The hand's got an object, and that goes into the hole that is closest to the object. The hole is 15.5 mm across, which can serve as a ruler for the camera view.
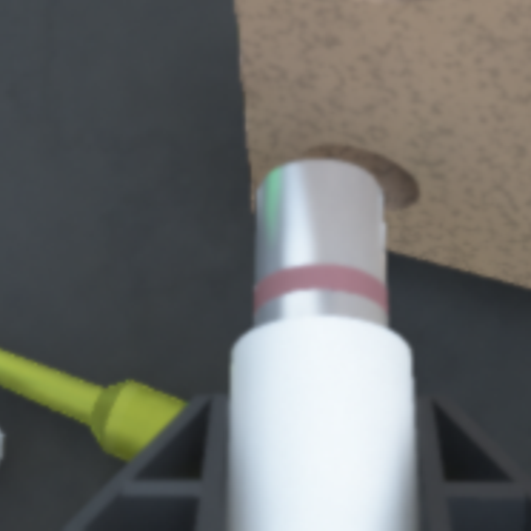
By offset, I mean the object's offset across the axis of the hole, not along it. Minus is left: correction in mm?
4.0 mm
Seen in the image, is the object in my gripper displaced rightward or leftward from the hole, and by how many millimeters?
Leftward, 4.0 mm
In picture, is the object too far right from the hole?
No
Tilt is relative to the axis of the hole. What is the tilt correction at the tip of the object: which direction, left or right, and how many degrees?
Right, 15°
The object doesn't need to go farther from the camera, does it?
Yes, it does.
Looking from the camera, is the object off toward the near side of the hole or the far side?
Near side
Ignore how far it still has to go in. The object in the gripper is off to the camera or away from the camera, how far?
To the camera, 9.1 mm.
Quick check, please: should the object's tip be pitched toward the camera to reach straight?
Yes
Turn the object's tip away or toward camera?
toward
